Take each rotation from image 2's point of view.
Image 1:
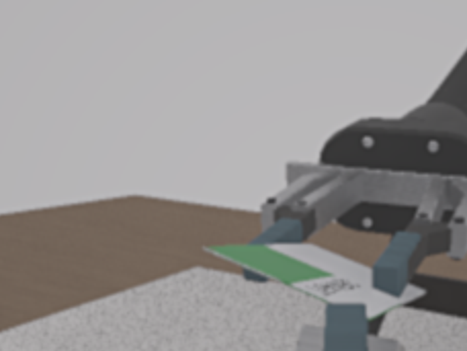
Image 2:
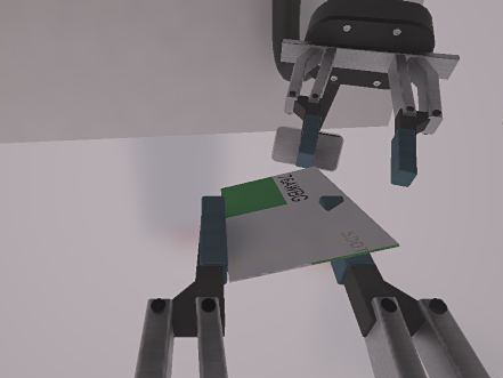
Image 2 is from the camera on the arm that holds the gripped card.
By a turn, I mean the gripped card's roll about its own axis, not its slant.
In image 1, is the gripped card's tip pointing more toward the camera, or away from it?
Toward
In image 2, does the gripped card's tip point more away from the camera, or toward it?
Away
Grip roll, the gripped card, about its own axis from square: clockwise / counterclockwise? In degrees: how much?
Counterclockwise, 14 deg
